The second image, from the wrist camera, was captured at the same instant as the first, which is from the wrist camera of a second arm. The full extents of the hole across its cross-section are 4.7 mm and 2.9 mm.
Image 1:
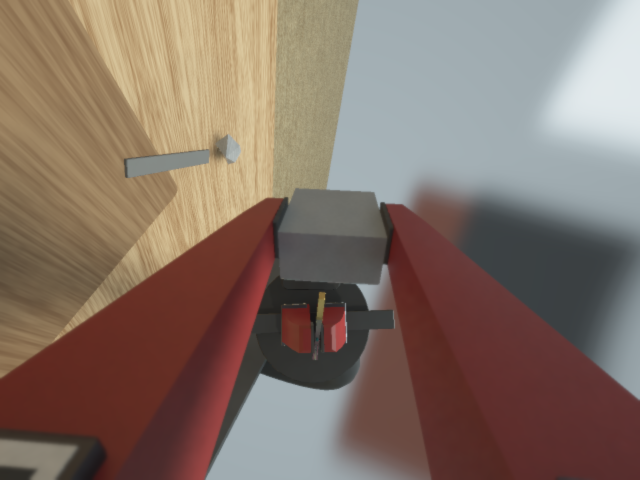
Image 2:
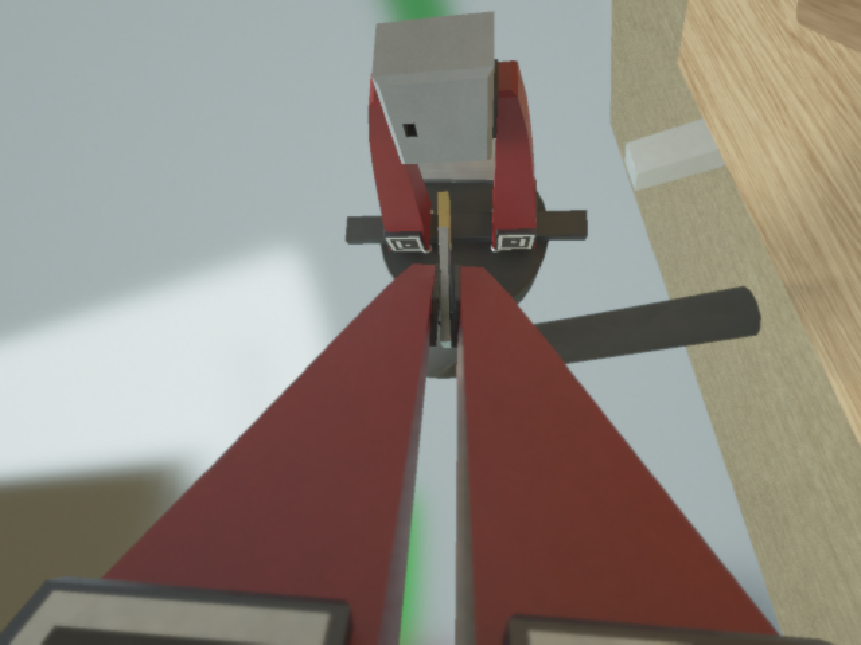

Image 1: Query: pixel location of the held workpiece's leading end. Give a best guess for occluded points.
[322, 295]
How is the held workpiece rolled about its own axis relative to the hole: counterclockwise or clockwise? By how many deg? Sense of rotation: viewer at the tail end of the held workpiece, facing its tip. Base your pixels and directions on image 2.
Unclear from this view: somewhere between 10° clockwise and 19° counterclockwise. A closer look or another angle would help.
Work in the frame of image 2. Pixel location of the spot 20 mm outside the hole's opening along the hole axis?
[406, 199]
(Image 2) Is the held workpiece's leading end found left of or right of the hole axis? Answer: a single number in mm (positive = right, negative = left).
9.0
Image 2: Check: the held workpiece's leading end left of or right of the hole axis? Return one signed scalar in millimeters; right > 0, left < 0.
9.0
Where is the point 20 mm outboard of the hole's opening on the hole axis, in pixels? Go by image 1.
[350, 302]
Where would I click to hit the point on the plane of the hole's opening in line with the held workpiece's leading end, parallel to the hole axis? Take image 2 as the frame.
[447, 109]
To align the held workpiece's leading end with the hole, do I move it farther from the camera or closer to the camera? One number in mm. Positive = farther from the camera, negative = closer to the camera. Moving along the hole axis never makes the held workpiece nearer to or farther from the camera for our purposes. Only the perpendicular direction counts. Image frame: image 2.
8.2
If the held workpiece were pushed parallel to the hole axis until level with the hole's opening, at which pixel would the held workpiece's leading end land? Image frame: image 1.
[324, 244]
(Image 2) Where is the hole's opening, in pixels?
[410, 130]
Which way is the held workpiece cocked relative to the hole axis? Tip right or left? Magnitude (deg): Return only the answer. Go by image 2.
Left, 3°
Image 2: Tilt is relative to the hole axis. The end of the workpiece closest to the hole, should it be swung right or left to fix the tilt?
It should be swung right.
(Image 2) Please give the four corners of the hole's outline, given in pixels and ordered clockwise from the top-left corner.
[403, 124], [414, 123], [417, 136], [406, 136]
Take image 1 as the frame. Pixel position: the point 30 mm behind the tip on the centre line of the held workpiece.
[316, 346]
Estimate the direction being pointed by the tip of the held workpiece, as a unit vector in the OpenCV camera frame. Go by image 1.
[0.08, -0.84, -0.53]
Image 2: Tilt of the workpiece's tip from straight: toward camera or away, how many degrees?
Away, 3°
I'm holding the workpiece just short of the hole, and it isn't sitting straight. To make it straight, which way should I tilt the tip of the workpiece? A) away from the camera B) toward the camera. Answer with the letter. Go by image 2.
B
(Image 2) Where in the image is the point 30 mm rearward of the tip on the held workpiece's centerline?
[446, 322]
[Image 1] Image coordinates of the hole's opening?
[355, 256]
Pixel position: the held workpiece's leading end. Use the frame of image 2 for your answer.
[444, 196]
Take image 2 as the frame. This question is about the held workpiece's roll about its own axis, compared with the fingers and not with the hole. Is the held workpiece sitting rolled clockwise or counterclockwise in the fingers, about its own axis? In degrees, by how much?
Can't tell exactly from this view: probably between 16° clockwise and 13° counterclockwise. I'd look again from closer, or from another side.
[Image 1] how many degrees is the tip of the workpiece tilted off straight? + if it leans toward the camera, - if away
+2°
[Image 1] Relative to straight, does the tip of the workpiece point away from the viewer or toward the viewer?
toward
